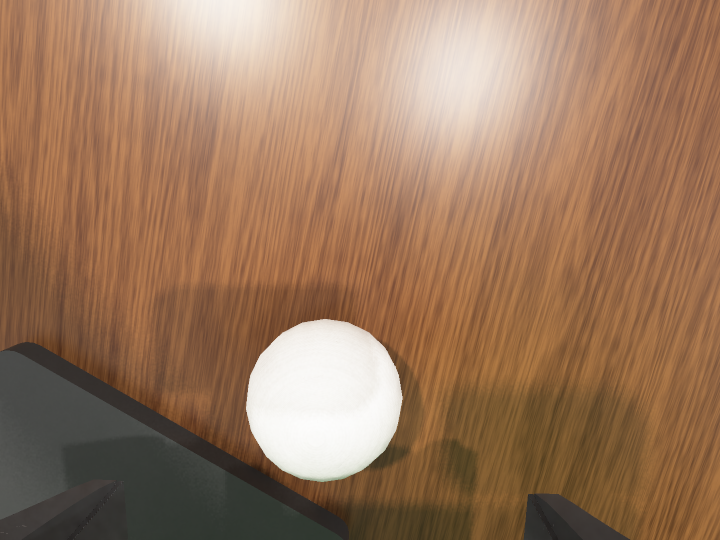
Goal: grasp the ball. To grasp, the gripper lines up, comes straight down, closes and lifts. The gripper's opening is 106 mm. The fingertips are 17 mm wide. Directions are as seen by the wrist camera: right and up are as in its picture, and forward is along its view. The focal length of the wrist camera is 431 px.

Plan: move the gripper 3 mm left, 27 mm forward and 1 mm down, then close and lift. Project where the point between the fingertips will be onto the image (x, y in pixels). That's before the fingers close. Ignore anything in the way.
(321, 473)

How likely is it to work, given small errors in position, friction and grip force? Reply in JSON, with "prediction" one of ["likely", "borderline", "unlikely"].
{"prediction": "unlikely"}
